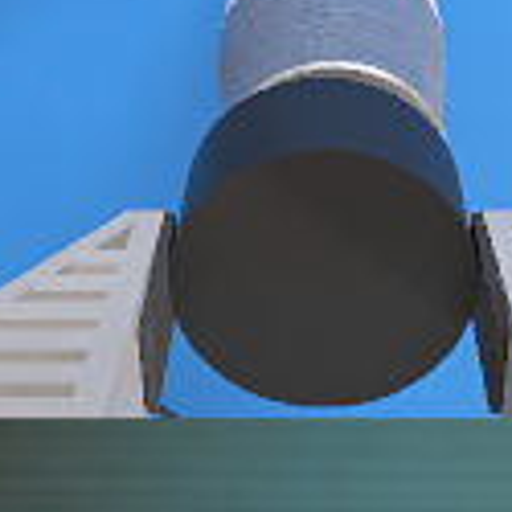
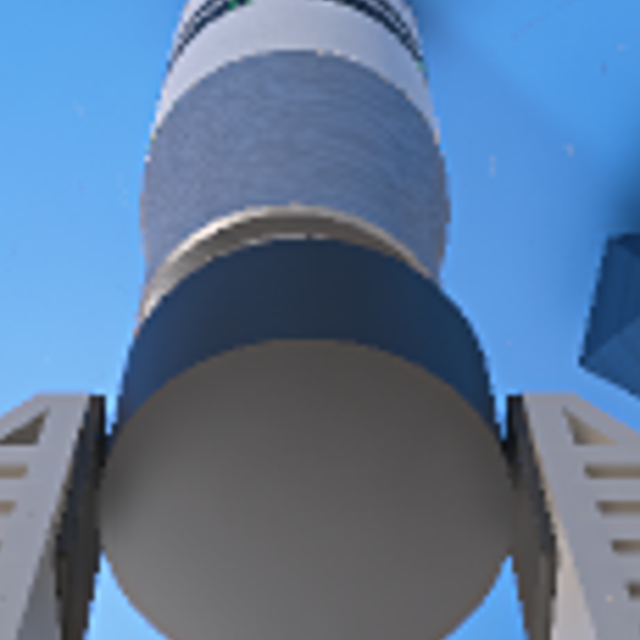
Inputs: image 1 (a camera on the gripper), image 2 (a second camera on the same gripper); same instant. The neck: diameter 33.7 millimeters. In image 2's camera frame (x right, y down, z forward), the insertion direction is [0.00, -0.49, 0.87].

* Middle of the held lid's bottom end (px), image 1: (323, 202)
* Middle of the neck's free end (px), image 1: (333, 172)
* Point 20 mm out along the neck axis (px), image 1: (334, 246)
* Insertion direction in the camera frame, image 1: [0.00, -0.49, 0.87]
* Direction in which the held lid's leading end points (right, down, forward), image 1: [0.00, -0.49, 0.87]
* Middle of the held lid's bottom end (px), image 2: (306, 405)
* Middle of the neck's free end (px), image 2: (292, 353)
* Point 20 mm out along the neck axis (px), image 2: (290, 455)
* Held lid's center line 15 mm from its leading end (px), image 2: (306, 488)
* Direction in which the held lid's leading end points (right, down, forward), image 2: [0.00, -0.49, 0.87]
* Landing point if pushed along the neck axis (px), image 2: (306, 358)
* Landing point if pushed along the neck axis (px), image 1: (323, 168)

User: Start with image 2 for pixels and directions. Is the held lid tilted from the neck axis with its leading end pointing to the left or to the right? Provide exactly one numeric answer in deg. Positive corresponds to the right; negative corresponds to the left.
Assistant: 0

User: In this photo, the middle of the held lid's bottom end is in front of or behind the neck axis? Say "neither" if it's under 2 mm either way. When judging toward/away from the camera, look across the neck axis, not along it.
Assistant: neither

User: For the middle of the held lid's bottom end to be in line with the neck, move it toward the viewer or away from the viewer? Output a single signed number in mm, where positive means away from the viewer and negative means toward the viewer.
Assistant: -0.6

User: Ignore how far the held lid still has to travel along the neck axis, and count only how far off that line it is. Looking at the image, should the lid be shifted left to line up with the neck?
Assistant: Yes

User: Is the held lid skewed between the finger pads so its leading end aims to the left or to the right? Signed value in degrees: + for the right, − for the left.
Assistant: 0

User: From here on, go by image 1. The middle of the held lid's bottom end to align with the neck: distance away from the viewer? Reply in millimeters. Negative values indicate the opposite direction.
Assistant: 0.6
